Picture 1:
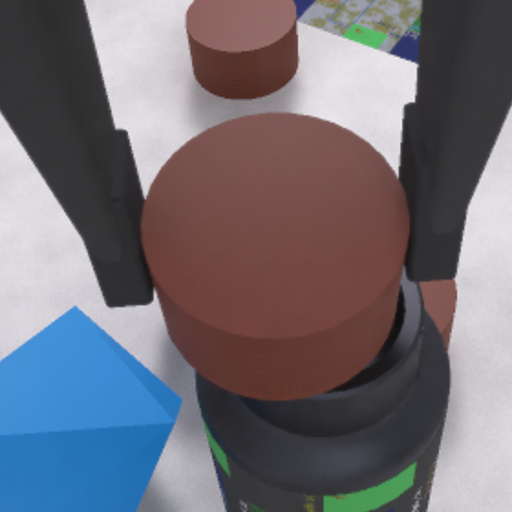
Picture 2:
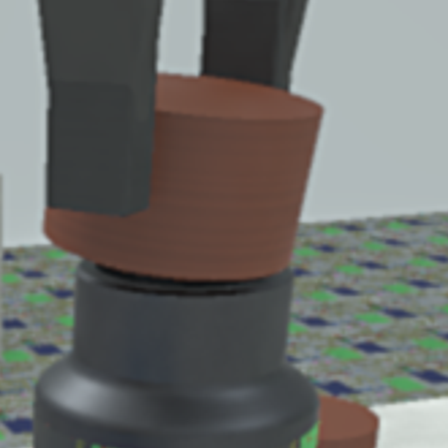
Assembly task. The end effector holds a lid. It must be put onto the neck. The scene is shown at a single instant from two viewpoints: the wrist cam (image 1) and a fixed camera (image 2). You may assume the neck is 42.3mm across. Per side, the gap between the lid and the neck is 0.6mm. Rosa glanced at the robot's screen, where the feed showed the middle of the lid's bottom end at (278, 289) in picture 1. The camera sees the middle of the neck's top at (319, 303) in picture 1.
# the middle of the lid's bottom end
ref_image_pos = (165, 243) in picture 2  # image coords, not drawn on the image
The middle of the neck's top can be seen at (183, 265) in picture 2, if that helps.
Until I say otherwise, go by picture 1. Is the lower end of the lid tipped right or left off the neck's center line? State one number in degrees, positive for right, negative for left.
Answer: -1
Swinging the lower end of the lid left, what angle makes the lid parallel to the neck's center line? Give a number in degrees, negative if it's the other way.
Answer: -1
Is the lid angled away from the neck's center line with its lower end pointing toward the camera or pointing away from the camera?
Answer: away
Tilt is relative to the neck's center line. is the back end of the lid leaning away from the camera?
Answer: no
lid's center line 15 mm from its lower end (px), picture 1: (276, 250)
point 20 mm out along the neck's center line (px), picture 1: (317, 243)
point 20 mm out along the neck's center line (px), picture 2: (191, 158)
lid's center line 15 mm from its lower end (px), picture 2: (179, 161)
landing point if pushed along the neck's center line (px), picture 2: (163, 273)
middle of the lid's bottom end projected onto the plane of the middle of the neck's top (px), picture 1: (279, 305)
